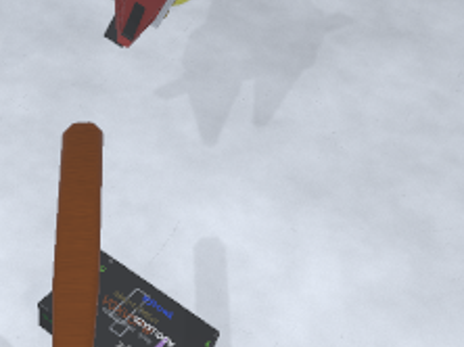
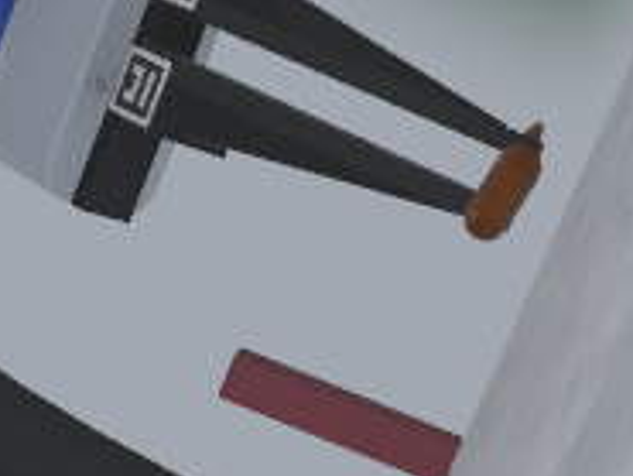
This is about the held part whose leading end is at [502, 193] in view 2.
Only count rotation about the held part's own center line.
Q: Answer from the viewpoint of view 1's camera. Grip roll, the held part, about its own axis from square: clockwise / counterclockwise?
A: Counterclockwise
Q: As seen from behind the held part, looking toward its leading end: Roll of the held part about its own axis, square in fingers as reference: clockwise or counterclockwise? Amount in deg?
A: Counterclockwise, 10 degrees
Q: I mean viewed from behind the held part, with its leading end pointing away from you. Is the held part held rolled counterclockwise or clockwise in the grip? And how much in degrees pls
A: Counterclockwise, 10 degrees
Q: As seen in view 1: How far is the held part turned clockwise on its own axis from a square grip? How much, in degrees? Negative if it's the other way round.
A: -10
